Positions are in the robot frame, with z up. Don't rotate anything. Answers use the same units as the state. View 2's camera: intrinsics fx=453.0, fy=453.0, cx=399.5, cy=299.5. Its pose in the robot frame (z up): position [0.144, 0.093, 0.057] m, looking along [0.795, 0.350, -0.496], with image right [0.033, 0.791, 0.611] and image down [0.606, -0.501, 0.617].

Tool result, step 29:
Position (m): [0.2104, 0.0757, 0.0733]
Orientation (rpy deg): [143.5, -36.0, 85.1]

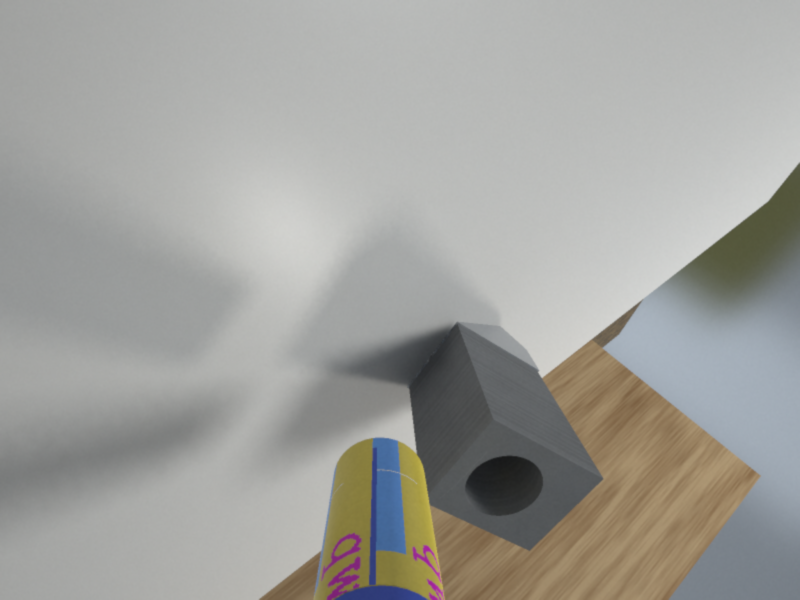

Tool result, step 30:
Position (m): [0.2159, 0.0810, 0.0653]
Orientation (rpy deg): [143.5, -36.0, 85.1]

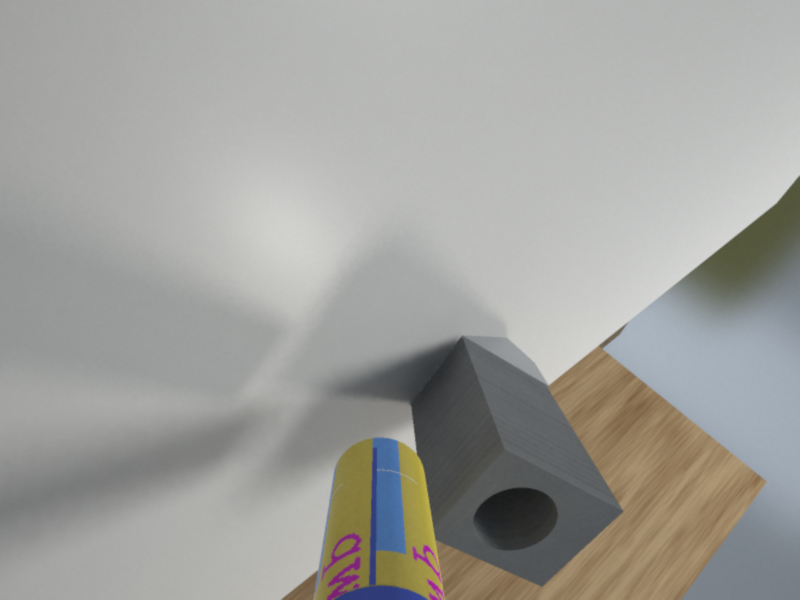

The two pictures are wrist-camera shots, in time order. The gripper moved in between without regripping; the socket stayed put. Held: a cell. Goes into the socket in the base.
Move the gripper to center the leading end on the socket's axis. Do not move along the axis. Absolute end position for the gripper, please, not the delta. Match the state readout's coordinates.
[0.2328, 0.1032, 0.0915]

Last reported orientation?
[143.5, -36.0, 85.1]
